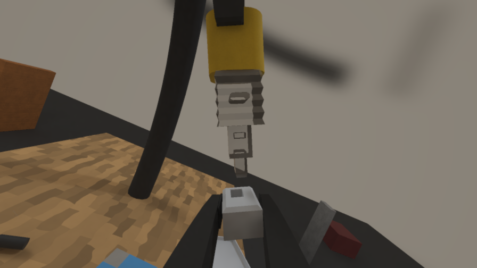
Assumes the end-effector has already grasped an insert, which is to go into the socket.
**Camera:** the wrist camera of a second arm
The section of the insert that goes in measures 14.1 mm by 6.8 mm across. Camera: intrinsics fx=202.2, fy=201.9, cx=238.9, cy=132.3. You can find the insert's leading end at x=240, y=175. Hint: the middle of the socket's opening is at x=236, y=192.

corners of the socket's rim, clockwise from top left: x=230, y=189, x=241, y=188, x=243, y=196, x=231, y=197
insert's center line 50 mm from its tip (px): x=236, y=92
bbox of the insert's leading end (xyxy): [235, 172, 246, 177]
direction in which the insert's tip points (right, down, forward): [0.05, 1.00, 0.04]
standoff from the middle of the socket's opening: 11 mm
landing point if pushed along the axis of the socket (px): x=241, y=192
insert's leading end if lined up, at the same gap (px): x=235, y=175
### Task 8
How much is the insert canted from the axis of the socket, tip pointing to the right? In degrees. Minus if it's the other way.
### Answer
0
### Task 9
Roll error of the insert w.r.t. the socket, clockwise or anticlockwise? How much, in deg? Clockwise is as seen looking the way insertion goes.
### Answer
0°
